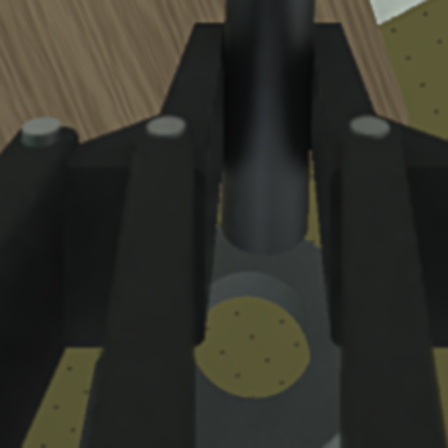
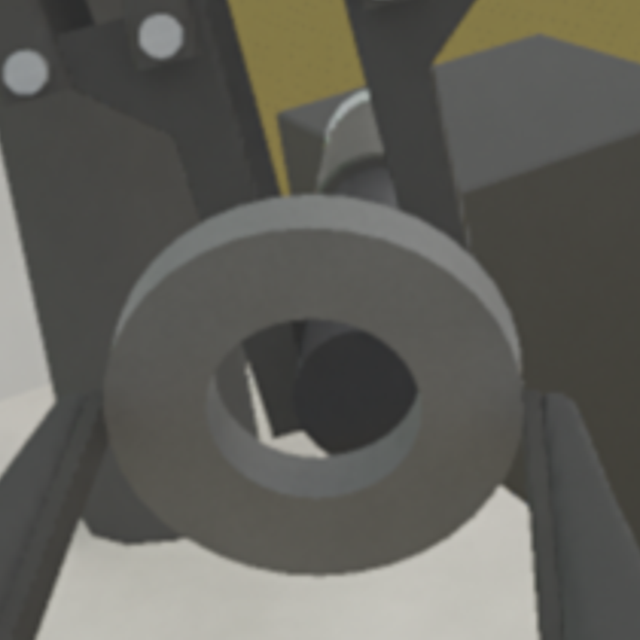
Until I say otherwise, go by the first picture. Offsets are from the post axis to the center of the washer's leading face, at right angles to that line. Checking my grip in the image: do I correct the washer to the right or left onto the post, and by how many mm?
Right, 1.7 mm
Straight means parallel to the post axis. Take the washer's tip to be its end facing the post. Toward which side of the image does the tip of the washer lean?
Right
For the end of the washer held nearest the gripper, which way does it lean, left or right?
left
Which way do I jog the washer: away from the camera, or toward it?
away
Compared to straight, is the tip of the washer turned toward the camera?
Yes
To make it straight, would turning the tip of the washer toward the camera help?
No
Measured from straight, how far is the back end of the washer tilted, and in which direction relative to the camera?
13°, away from the camera
